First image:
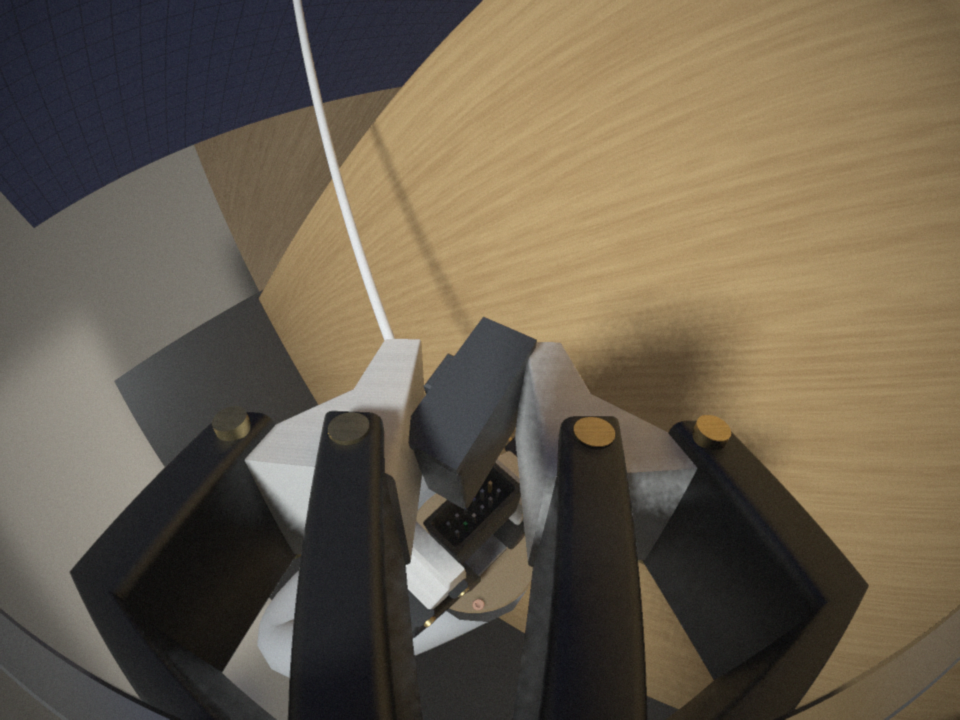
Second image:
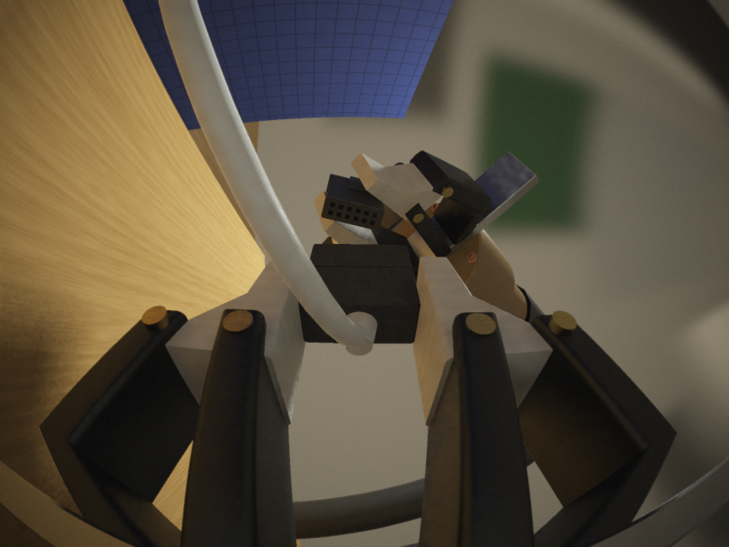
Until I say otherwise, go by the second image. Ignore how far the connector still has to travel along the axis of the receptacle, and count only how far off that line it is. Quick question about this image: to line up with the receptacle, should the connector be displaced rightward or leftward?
It should be displaced rightward.
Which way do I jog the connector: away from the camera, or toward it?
away
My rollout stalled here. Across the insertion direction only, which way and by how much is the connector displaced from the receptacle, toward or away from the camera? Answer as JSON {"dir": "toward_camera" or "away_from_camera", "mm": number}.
{"dir": "toward_camera", "mm": 1}
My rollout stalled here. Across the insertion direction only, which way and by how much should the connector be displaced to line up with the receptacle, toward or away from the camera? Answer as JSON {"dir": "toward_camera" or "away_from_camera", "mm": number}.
{"dir": "away_from_camera", "mm": 1}
